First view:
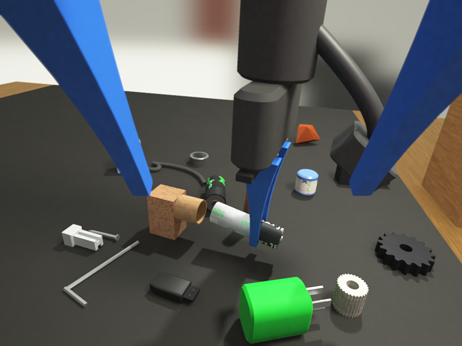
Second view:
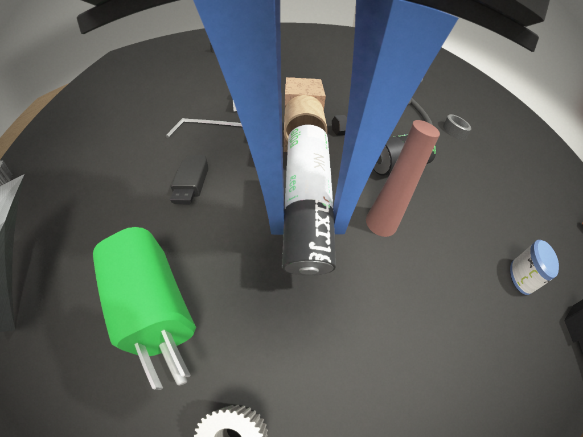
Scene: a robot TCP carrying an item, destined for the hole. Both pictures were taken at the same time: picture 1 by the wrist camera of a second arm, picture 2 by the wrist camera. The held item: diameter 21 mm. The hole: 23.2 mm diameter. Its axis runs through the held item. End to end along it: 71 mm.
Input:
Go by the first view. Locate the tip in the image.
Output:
[214, 211]

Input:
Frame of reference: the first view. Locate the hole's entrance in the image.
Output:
[201, 212]

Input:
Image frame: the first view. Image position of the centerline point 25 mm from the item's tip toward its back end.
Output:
[237, 221]

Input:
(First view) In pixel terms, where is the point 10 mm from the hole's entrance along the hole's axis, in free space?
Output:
[210, 214]

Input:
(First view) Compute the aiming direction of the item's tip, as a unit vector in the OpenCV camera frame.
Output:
[-0.91, -0.34, 0.25]

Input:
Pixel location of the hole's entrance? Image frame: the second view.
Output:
[305, 131]

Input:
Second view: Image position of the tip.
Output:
[308, 139]

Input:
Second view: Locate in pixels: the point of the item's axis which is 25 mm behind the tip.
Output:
[308, 175]

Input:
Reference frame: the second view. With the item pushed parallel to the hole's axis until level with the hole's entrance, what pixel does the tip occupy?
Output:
[306, 125]

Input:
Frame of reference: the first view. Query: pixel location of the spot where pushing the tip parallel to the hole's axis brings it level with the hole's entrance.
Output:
[201, 208]

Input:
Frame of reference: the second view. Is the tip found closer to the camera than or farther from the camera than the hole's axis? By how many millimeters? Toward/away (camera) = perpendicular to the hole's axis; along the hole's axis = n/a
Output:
4.3 mm closer

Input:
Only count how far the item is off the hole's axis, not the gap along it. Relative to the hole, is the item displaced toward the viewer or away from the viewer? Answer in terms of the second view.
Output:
Toward the viewer

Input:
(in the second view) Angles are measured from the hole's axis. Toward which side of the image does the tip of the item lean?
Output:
Right

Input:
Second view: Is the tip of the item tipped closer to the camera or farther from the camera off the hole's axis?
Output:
Closer

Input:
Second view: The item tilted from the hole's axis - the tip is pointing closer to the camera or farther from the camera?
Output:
Closer
